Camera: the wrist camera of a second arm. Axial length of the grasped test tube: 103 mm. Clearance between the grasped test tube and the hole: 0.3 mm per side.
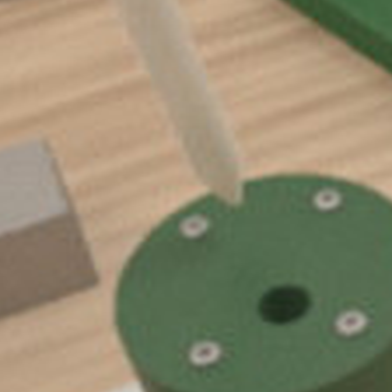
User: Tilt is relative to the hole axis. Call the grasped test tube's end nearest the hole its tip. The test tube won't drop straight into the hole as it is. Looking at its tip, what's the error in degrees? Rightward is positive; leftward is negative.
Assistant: +7°
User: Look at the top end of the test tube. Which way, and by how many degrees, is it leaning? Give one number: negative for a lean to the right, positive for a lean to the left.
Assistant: +7°
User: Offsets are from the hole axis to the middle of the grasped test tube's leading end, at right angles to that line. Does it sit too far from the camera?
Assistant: Yes.
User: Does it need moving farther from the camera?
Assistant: No.
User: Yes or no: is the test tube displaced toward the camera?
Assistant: No
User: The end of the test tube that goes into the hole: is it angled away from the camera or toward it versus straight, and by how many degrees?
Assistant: Toward the camera, 9°
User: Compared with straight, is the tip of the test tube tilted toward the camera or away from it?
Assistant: The tip is tilted 9° toward the camera.
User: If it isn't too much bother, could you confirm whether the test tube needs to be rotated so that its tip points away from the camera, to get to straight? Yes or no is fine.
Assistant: Yes
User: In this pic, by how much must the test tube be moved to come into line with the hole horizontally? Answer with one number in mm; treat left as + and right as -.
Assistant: -3.3 mm
